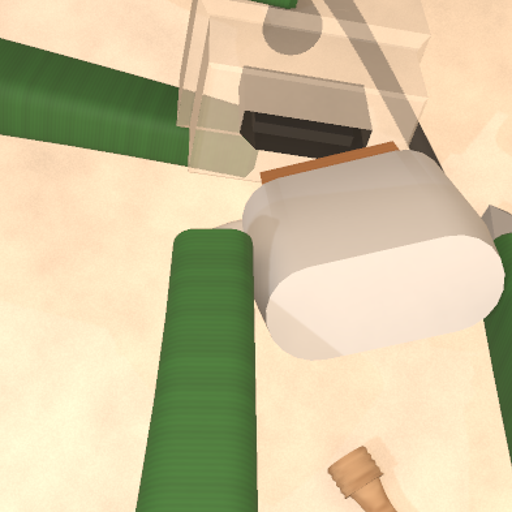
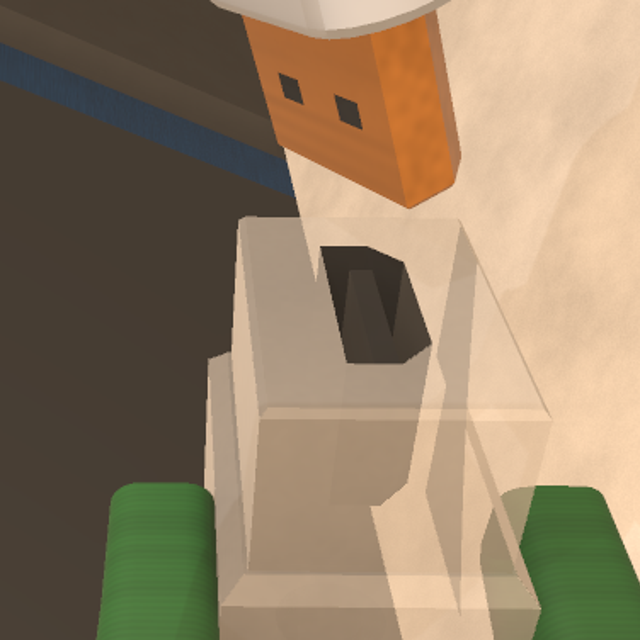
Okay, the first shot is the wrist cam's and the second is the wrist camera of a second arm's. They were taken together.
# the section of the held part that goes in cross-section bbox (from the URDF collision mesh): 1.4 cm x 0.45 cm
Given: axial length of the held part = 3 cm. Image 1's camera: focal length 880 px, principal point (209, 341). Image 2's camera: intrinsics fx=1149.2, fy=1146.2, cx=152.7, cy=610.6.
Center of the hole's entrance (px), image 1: (303, 138)
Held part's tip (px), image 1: (329, 176)
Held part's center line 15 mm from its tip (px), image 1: (352, 228)
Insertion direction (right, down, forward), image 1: [0.01, -0.75, 0.67]
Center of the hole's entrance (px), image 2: (374, 300)
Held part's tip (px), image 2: (374, 158)
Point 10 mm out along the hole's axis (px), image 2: (400, 115)
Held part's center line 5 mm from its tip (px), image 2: (353, 65)
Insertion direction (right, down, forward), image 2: [0.00, 0.75, 0.66]
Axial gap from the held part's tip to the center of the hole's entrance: 7 mm
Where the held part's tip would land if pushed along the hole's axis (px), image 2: (358, 283)
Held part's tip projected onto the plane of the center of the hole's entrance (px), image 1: (324, 136)
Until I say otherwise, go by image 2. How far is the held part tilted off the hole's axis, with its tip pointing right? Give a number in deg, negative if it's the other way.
19
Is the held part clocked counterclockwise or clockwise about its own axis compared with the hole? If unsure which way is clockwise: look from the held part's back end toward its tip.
Counterclockwise
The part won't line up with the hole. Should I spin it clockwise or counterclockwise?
Spin it 23° clockwise.
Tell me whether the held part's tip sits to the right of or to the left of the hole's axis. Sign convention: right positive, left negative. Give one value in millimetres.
-1
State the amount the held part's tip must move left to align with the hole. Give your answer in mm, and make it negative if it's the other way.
-1
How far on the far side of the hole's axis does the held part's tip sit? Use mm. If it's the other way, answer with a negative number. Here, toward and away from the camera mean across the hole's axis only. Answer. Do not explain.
2
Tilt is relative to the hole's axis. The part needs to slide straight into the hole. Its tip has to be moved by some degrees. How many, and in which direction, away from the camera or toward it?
5 degrees, toward the camera.
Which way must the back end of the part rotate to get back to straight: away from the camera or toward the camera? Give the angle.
Away from the camera, 5°
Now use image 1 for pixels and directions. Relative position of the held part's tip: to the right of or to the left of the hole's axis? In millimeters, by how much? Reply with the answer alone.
2 mm right
